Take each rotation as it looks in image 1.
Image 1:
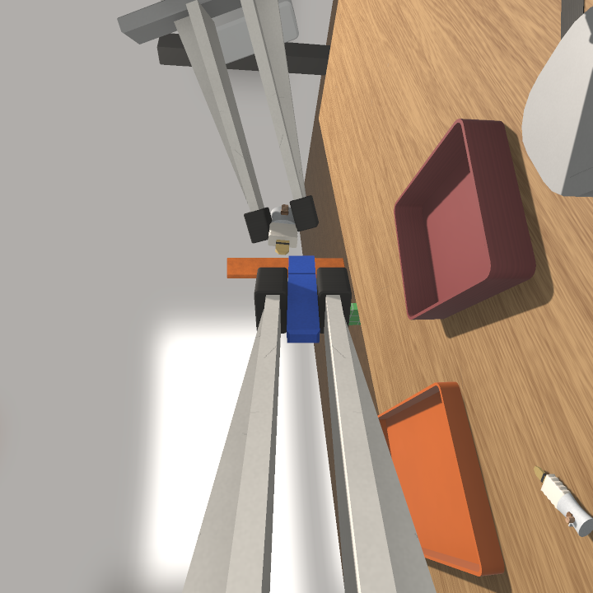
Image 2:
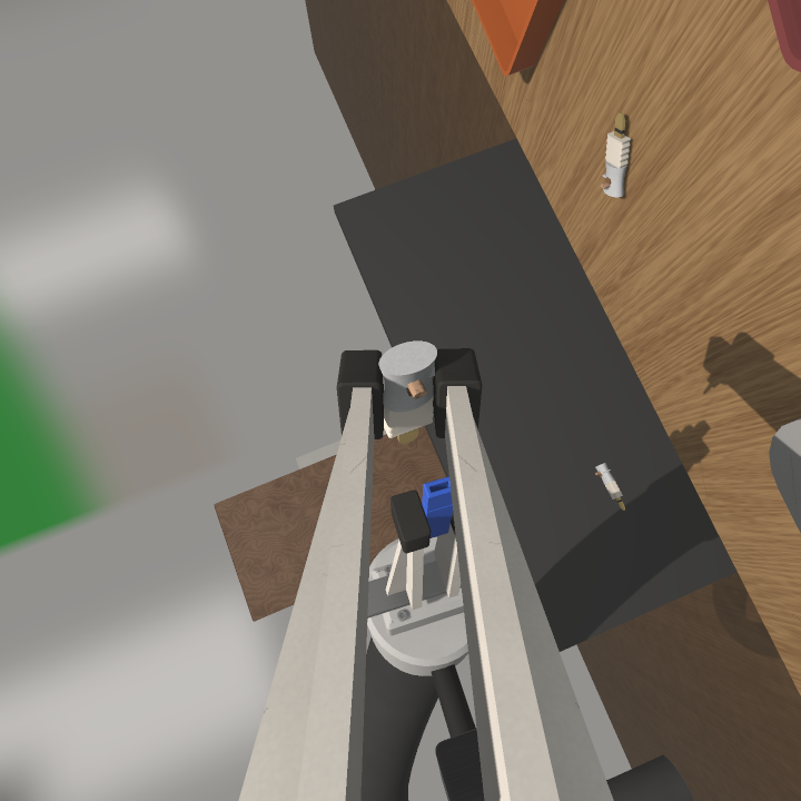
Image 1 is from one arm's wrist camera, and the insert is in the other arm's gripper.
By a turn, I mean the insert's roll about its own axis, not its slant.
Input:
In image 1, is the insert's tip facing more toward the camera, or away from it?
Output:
toward

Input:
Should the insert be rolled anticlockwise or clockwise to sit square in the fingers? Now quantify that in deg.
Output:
22° anticlockwise
